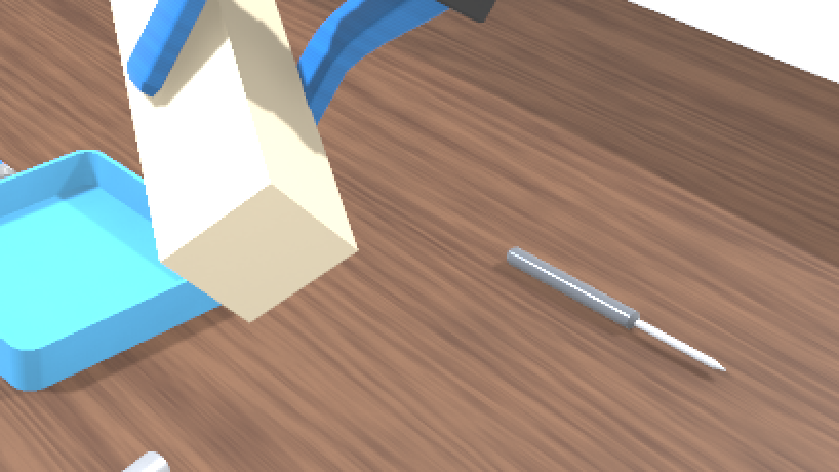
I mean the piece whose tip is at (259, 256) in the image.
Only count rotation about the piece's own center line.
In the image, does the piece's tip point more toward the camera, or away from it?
toward

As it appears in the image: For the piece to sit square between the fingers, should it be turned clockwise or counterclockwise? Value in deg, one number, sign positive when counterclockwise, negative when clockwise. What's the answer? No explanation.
16
